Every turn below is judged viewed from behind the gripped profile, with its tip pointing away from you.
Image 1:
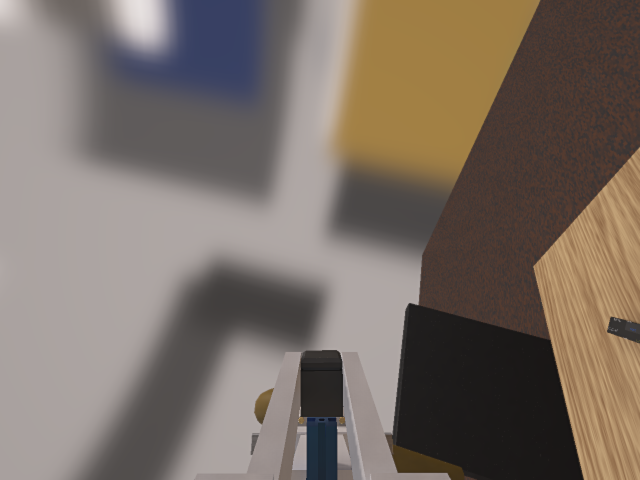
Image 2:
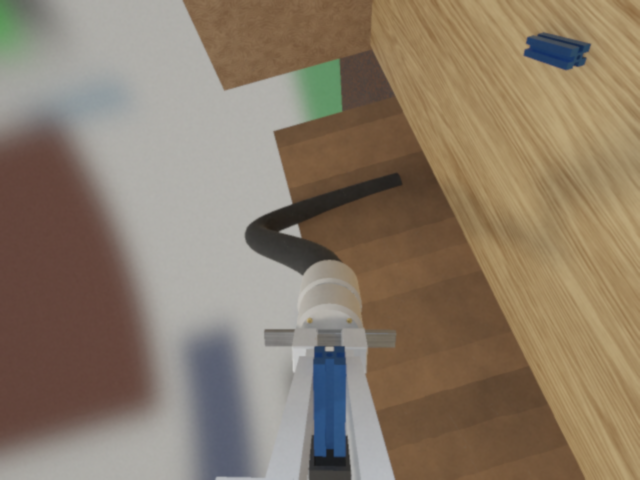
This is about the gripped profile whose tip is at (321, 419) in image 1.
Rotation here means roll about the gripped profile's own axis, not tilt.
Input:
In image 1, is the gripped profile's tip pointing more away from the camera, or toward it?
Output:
Toward
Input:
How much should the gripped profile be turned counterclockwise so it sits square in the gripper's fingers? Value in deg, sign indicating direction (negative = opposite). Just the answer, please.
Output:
0
